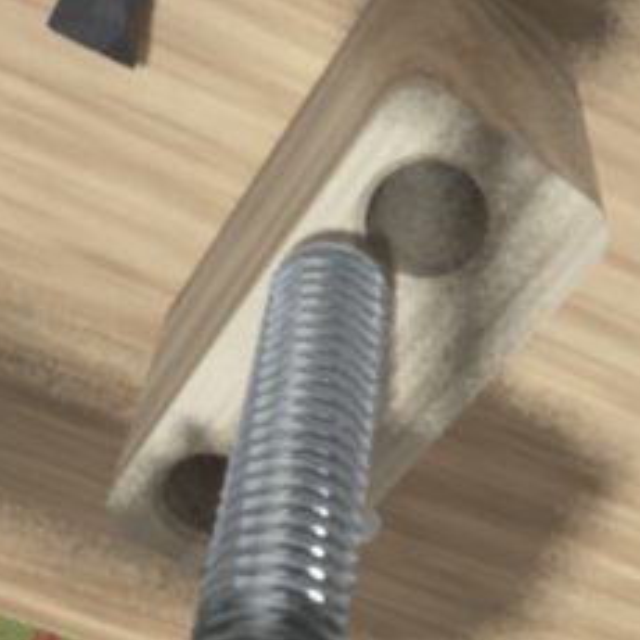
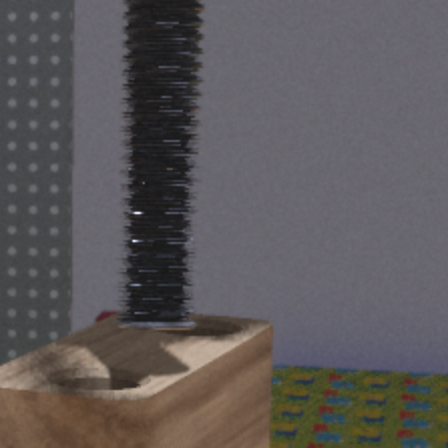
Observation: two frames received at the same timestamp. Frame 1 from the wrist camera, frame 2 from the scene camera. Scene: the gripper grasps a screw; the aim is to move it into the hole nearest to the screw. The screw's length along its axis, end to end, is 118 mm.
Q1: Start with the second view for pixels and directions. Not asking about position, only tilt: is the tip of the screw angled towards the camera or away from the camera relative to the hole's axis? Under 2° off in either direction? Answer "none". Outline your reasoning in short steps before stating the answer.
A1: If it were straight, the screw would be seen about 79° from end-on
It's seen about 87° from end-on
Its rear end leans 87 - 79 = 8° away from the camera, so its tip points towards the camera
Answer: Towards
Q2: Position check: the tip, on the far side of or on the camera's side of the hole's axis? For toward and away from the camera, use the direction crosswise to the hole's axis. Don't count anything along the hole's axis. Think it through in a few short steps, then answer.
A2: The second view: tip at (155, 327), hole at (98, 378)
The first view: tip at (331, 291), hole at (426, 227)
Let g be the gap along the axis, d the offset away from the second view's camera, and s the offset to the right in the second view
s ≈ 13.2 mm
In the second view it looks 12.7 mm out along the axis: 0.97 g + 0.22 d = 12.7
In the first view it looks 9.8 mm out along the axis: 0.43 g + 0.87 d - 0.24 s = 9.8
Solving: g = 10.9 mm, d = 9.5 mm
Answer: Far side
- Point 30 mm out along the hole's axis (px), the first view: (424, 320)
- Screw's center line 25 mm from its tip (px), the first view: (313, 392)
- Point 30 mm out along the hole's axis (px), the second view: (99, 255)
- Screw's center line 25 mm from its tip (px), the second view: (157, 225)
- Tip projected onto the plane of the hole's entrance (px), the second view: (154, 371)
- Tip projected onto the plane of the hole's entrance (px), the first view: (335, 259)
